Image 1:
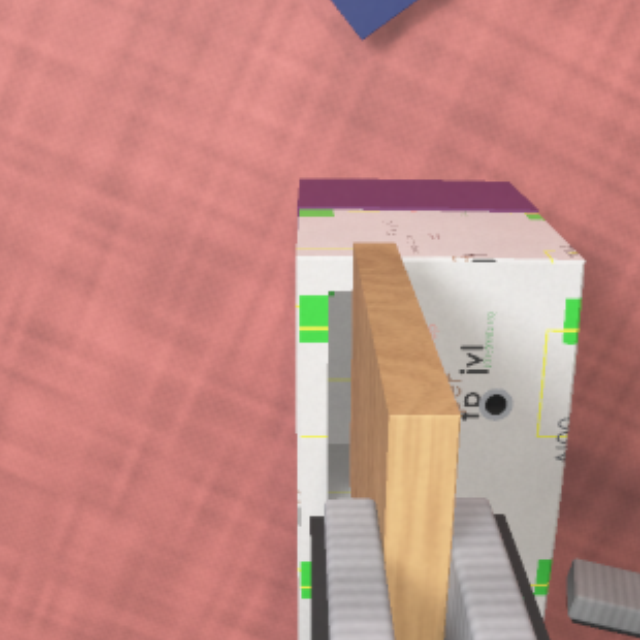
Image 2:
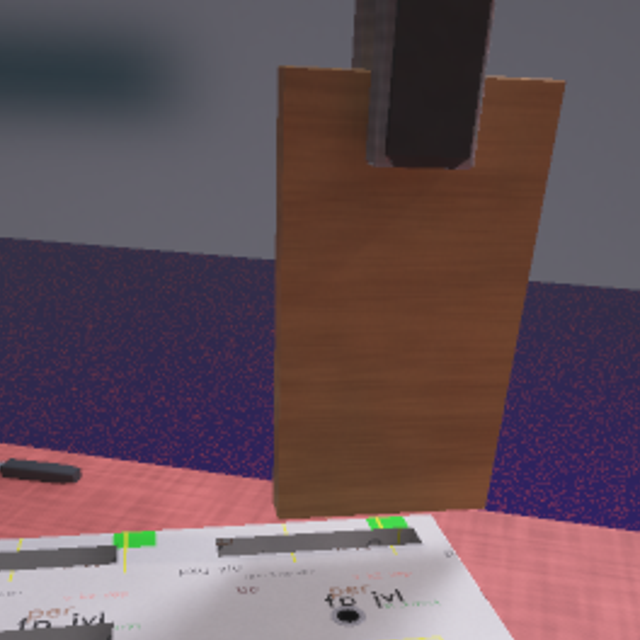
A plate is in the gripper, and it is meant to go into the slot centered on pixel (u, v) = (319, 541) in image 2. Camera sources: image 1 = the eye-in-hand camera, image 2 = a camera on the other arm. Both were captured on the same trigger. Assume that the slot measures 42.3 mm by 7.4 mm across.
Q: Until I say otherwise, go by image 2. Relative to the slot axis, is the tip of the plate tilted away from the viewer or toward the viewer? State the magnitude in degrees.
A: 0.6 degrees away
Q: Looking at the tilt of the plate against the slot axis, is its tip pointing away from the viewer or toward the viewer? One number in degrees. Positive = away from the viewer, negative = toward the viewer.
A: 0.6
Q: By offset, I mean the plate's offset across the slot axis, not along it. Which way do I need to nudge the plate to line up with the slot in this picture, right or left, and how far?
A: Left, 11.6 mm
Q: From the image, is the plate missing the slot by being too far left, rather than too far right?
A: No
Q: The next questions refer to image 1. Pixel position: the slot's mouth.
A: (348, 404)
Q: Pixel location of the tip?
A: (371, 364)
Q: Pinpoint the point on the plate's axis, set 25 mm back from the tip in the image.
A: (382, 424)
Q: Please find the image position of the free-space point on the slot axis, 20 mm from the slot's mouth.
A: (351, 452)
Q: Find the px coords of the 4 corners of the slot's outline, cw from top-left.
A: (328, 290), (371, 291), (365, 507), (326, 507)
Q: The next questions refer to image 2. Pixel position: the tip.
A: (379, 506)
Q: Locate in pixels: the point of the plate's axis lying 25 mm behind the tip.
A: (392, 382)
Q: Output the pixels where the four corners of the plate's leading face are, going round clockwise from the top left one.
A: (272, 503), (472, 493), (484, 509), (277, 520)
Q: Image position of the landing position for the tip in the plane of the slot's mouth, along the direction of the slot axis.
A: (375, 546)
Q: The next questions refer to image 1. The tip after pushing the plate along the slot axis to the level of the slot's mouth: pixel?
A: (369, 346)
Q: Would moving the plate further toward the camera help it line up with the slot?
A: No
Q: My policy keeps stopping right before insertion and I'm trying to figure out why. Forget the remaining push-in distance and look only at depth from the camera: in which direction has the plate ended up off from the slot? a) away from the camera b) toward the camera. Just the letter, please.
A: b
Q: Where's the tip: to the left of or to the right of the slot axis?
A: Right
